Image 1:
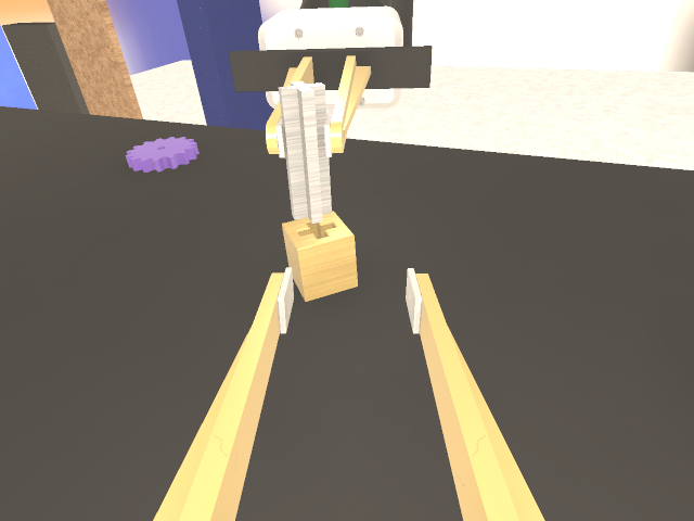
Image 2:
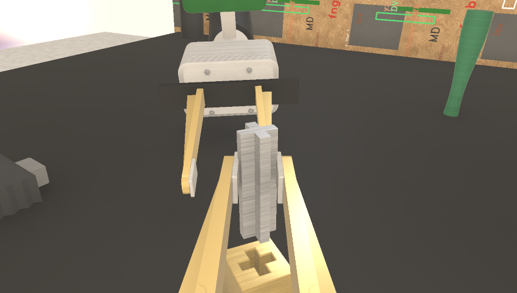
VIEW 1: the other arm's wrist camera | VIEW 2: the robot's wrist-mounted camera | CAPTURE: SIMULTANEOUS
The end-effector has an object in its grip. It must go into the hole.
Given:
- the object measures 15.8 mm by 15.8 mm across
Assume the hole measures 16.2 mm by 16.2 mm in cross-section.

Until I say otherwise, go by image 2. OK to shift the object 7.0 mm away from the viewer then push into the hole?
Not yet. That move goes the wrong way. Swing the object's top 2.4° to the right, pivoting on its leading end. Move the object 7.0 mm toward the viewer. Then slide it straight in.

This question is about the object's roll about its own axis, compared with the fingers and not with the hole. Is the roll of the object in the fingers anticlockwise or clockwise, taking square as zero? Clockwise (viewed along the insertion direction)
anticlockwise
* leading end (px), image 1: (312, 214)
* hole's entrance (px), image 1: (316, 228)
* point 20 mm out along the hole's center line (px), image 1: (311, 186)
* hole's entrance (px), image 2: (257, 261)
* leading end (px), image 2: (258, 231)
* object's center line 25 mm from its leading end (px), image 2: (257, 184)
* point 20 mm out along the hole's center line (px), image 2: (258, 225)
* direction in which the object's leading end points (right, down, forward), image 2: [0.01, 0.90, 0.44]
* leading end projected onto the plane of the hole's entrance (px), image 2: (257, 250)
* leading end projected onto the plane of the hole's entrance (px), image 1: (314, 237)
